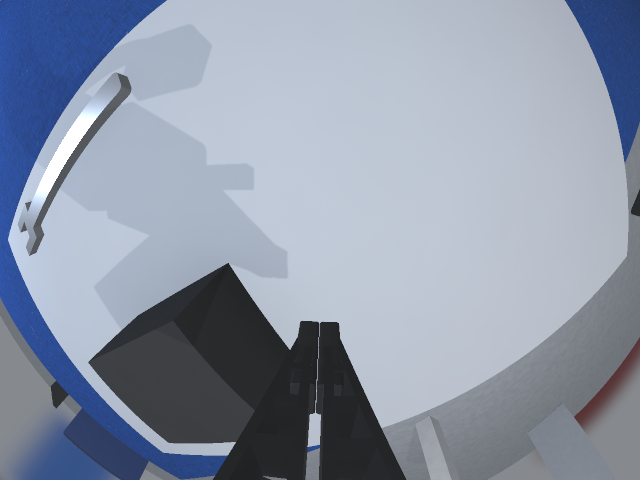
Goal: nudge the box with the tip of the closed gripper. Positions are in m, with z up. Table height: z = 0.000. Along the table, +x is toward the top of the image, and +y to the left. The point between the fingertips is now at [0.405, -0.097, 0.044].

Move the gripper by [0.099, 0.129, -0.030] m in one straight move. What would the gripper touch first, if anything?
Nothing

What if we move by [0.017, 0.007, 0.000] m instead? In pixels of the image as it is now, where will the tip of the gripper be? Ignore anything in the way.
[301, 300]

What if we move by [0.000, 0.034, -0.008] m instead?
[244, 321]
